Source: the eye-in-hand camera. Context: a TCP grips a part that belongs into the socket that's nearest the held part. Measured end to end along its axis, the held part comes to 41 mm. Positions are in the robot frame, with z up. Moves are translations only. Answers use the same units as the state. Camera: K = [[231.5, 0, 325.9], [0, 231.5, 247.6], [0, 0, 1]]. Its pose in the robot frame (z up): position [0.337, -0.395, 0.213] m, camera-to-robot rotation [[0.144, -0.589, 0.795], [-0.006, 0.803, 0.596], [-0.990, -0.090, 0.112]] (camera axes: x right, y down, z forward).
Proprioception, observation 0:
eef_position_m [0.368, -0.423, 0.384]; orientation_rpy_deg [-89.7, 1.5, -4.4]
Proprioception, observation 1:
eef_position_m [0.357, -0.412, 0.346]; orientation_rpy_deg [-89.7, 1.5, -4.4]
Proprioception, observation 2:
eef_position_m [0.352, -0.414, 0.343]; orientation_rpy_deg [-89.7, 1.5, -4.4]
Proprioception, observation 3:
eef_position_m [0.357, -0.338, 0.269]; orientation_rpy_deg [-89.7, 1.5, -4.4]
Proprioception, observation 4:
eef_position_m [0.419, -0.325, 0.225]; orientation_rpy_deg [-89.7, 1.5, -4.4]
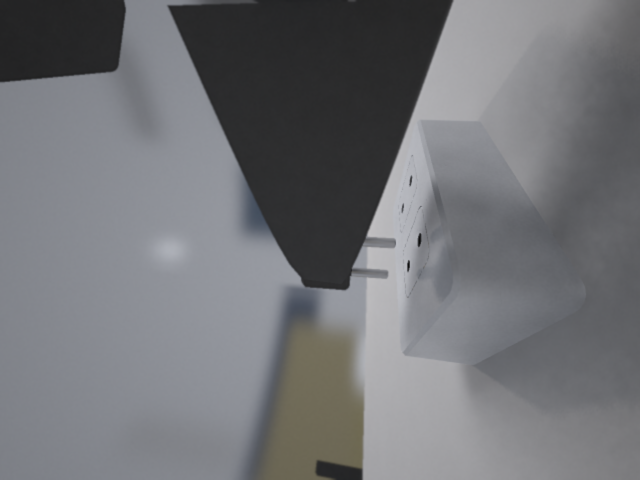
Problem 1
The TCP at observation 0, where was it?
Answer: [0.368, -0.423, 0.384]
